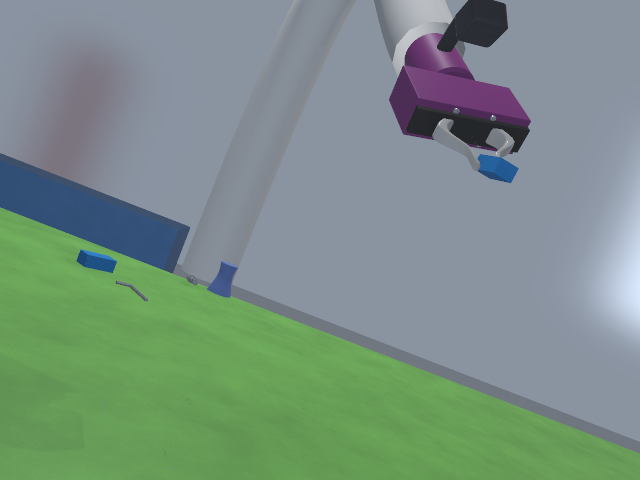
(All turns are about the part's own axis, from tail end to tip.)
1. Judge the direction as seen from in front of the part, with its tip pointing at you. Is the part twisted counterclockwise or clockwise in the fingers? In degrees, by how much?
clockwise, 19°
